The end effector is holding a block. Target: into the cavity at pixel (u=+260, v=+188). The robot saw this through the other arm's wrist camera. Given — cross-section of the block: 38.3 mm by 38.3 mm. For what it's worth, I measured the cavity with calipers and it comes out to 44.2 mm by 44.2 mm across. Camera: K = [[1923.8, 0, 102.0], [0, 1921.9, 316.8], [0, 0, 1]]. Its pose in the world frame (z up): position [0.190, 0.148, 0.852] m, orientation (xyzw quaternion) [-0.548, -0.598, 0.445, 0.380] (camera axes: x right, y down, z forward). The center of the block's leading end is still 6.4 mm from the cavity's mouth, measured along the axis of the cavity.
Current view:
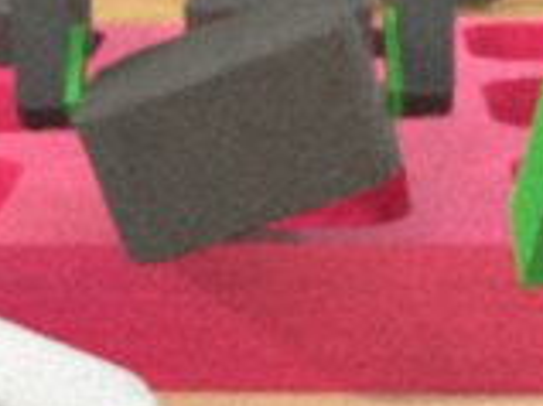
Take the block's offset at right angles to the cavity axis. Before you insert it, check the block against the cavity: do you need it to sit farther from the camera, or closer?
Farther
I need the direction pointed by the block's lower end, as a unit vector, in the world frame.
[-0.01, 0.34, -0.94]
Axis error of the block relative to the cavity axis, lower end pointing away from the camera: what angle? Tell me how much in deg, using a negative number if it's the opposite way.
0
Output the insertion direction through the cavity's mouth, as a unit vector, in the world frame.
[0.00, 0.00, -1.00]
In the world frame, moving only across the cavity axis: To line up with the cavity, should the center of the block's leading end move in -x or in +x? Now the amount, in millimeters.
25.6 mm -x
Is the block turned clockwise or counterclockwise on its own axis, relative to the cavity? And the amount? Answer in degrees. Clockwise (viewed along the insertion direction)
1° counterclockwise
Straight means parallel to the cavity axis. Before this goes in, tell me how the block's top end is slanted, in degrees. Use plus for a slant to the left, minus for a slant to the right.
+20°
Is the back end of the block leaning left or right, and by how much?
Left, 20°
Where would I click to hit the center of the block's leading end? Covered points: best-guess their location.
[266, 190]
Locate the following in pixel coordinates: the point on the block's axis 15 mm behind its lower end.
[228, 89]
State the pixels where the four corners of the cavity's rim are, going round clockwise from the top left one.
[129, 154], [403, 153], [415, 228], [98, 228]
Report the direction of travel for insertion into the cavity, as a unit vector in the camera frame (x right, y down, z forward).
[0.03, 0.95, 0.31]
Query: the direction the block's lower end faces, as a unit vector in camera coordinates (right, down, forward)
[0.37, 0.89, 0.27]
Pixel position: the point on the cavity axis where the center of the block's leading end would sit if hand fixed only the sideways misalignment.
[260, 147]
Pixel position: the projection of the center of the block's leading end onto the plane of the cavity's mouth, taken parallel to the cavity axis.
[266, 235]
